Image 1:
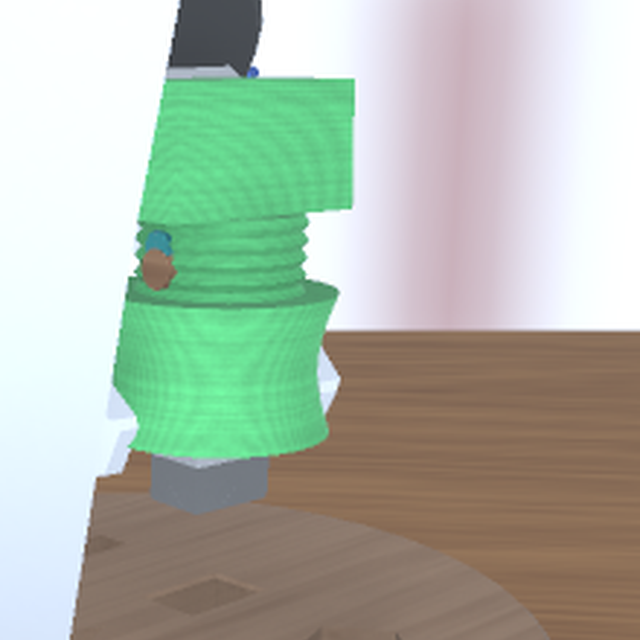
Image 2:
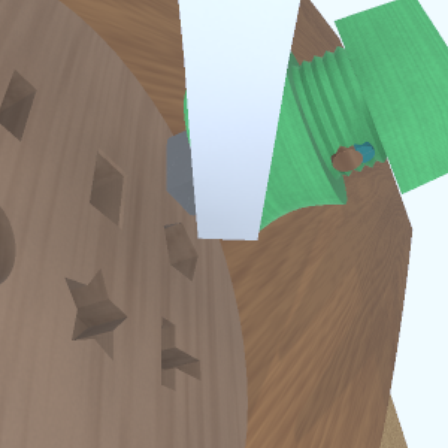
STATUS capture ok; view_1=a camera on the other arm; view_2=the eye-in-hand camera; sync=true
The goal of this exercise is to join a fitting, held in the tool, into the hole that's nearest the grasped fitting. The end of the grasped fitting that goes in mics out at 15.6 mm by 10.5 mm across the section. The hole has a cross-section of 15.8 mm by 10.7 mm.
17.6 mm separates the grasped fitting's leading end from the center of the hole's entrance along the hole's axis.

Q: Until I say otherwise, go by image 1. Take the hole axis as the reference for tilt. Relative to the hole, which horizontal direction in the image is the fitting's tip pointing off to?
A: Left
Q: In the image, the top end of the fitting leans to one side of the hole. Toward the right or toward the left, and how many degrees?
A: Toward the right, 3°
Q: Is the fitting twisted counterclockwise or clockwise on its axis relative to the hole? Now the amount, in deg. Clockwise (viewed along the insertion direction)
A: 0°
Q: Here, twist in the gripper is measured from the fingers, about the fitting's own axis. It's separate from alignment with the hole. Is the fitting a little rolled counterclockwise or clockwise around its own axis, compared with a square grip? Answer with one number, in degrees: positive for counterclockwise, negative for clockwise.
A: 7
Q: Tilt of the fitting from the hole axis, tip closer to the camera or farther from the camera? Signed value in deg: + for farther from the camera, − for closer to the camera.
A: 0
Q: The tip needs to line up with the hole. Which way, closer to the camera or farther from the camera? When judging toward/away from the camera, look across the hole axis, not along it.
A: Farther
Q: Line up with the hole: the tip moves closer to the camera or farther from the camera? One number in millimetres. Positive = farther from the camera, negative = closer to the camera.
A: 3.8
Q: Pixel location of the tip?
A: (208, 498)
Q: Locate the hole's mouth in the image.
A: (204, 593)
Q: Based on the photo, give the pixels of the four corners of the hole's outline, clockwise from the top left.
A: (147, 596), (215, 574), (261, 589), (192, 613)
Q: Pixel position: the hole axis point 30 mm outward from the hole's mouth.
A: (204, 417)
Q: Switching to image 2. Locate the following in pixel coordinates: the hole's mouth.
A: (109, 187)
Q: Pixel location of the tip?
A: (178, 177)
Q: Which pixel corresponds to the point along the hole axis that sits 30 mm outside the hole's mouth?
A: (218, 141)
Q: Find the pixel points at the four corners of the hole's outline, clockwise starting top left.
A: (99, 150), (125, 175), (120, 226), (91, 202)
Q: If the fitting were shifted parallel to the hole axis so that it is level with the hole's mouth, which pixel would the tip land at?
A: (117, 202)
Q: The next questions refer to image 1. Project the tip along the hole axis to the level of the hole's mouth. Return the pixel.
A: (208, 601)
